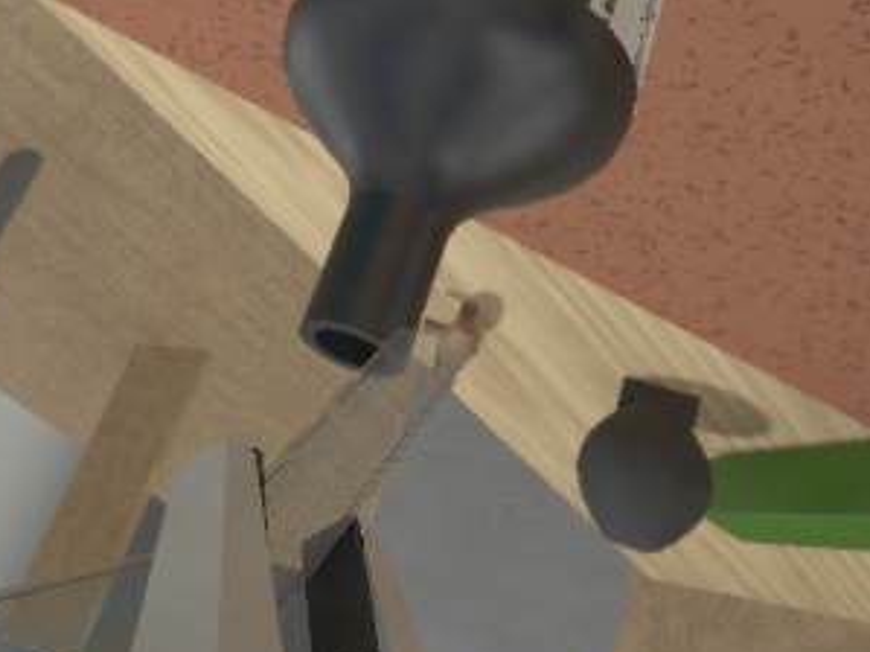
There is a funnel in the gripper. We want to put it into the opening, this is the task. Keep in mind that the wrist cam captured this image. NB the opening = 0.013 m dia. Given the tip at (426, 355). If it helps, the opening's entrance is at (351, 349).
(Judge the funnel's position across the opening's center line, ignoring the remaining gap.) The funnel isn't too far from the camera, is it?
No, it isn't.

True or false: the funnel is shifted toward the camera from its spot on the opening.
True

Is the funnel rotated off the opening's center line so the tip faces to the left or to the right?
right

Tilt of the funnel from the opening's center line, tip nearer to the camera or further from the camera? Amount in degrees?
further, 5°

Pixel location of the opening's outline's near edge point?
(354, 335)

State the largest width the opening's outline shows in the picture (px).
80 px

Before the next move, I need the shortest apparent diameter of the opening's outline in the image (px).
28 px

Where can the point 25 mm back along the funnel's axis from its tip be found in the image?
(296, 510)

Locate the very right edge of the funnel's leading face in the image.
(457, 379)

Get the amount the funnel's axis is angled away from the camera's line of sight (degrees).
64°

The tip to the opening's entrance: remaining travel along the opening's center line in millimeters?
13.9 mm

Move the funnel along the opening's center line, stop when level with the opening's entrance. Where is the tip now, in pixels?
(458, 259)

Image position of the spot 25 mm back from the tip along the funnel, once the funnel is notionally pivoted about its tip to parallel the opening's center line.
(361, 557)
